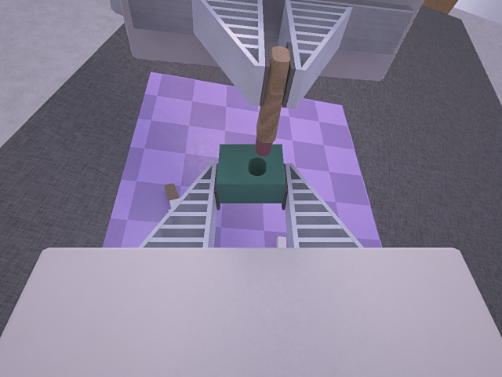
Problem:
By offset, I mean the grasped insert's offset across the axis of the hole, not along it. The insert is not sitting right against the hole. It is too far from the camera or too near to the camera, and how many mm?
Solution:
Too far from the camera, by 3.0 mm.

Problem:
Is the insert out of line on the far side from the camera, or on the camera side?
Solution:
On the far side from the camera, 3.0 mm.

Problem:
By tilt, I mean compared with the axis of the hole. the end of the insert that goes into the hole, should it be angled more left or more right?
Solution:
right

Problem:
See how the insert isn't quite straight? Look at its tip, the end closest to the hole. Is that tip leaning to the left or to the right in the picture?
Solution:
Left

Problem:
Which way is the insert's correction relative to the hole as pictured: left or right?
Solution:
Left

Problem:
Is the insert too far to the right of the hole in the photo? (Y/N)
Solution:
Y
